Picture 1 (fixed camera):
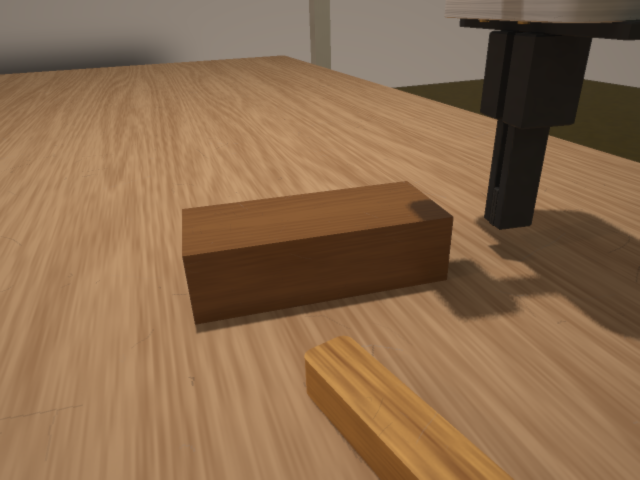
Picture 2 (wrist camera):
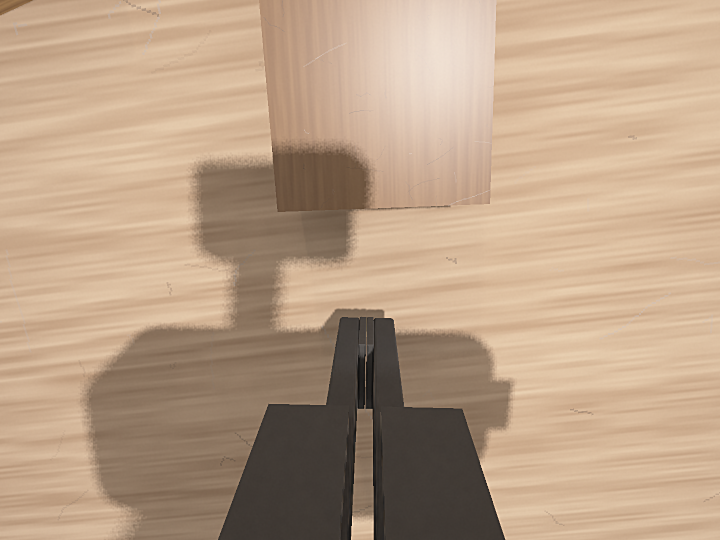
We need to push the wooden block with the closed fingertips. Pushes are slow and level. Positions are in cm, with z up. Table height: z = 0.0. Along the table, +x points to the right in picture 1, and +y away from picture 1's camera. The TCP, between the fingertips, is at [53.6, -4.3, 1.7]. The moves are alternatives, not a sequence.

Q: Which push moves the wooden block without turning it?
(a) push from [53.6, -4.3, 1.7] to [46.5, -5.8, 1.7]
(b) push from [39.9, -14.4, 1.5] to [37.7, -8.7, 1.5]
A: (a)

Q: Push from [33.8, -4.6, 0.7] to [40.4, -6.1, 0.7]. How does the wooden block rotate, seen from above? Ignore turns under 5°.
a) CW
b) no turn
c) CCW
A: c

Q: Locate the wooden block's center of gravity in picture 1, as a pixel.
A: [313, 244]
